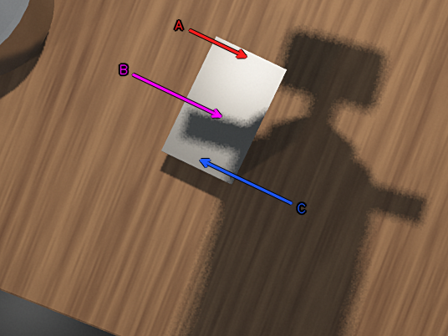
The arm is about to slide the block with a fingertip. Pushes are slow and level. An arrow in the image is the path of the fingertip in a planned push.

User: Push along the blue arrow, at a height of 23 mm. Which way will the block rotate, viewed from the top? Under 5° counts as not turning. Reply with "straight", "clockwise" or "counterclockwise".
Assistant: clockwise
